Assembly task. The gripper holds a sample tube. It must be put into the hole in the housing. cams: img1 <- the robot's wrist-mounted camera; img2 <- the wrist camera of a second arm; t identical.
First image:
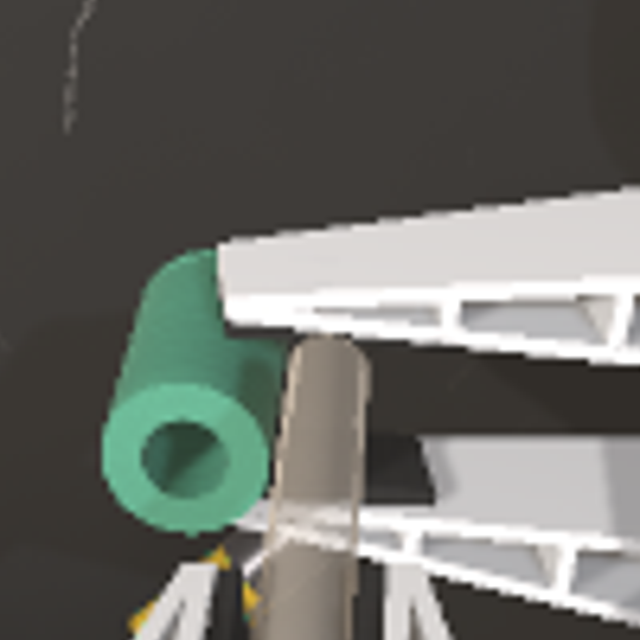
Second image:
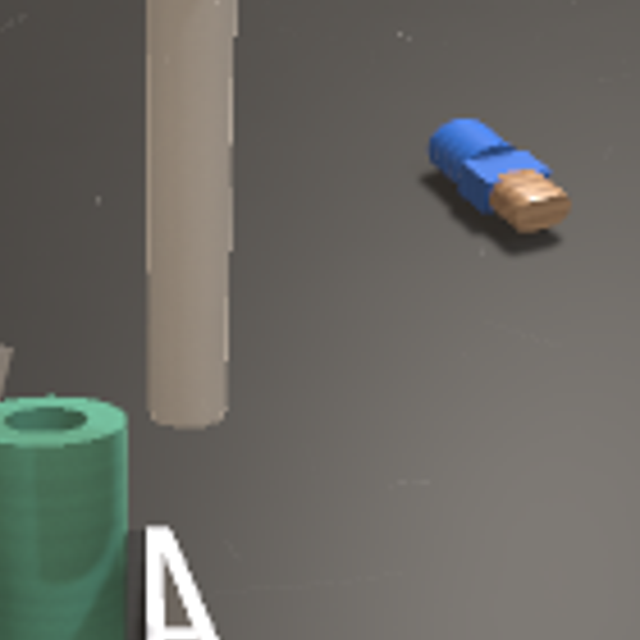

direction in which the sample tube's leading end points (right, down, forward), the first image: [0.02, -0.60, 0.80]
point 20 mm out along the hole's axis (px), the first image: [165, 552]
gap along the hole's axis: 5 mm
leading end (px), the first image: [329, 366]
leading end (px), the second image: [187, 416]
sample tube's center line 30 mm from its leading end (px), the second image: [189, 114]
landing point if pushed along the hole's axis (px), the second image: [186, 460]
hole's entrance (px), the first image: [185, 460]
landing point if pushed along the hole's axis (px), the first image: [331, 346]
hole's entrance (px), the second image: [45, 419]
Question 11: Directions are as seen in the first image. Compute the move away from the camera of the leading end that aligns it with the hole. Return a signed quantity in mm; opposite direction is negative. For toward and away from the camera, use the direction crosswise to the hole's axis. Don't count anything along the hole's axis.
17
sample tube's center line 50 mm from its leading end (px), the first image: [303, 625]
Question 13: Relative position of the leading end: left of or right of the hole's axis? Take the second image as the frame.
right
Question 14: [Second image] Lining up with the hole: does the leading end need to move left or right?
left
